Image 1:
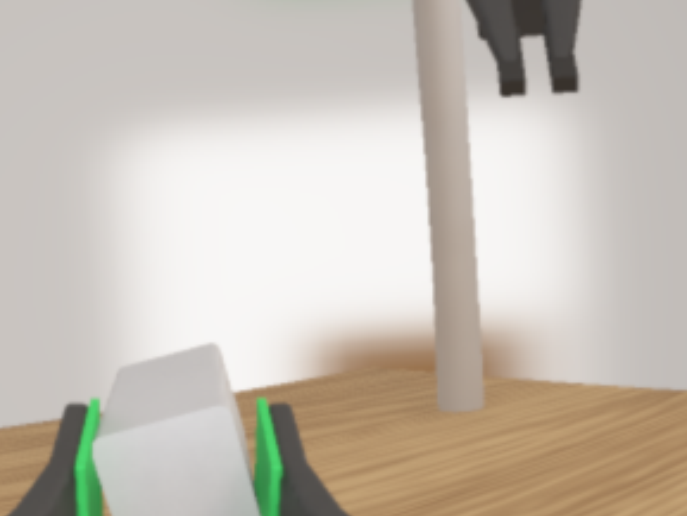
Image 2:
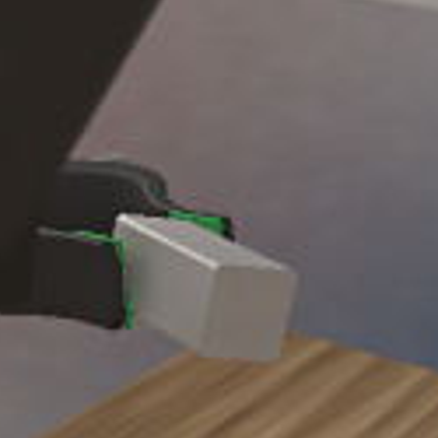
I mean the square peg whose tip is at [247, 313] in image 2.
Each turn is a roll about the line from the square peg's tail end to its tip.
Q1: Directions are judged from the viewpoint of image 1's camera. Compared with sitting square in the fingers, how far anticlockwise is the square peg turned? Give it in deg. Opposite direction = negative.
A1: +16

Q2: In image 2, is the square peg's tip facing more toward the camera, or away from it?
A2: toward

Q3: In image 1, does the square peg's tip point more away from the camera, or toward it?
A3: away
